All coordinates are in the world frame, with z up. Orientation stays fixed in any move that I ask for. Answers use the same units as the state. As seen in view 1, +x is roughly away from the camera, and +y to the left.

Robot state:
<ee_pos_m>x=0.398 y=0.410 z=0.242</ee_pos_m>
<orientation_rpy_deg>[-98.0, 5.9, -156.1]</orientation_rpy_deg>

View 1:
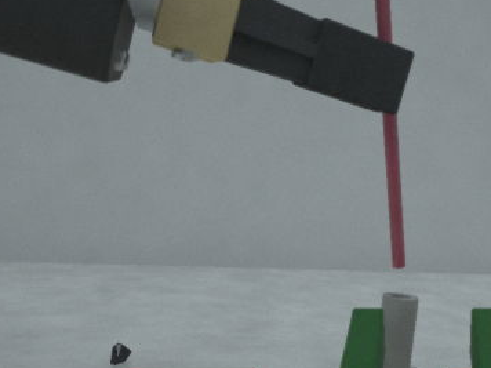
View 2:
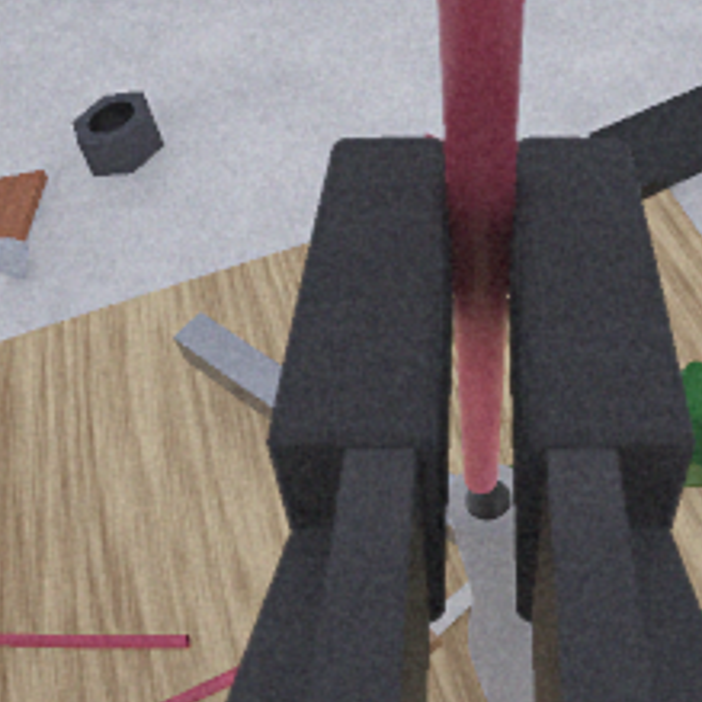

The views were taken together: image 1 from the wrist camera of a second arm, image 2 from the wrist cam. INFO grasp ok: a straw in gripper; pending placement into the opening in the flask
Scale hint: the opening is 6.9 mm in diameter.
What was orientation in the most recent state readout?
[-98.0, 5.9, -156.1]
